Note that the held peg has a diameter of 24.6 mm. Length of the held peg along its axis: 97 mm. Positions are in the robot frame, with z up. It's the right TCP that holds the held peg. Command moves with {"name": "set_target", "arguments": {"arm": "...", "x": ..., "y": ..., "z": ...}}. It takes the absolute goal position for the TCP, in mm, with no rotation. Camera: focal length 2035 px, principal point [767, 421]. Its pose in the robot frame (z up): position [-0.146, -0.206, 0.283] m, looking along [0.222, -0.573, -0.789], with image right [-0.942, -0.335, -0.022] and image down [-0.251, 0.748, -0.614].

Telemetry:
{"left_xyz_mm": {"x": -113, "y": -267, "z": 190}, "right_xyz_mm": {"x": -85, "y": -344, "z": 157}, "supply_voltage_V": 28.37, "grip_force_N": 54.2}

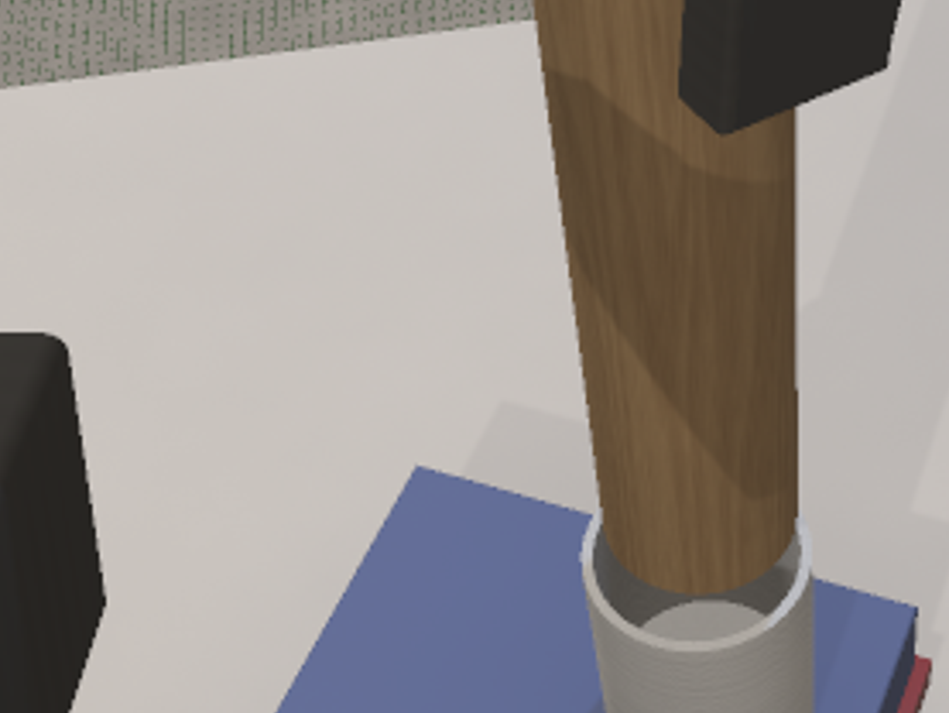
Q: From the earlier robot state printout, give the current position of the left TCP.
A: {"x": -113, "y": -267, "z": 190}
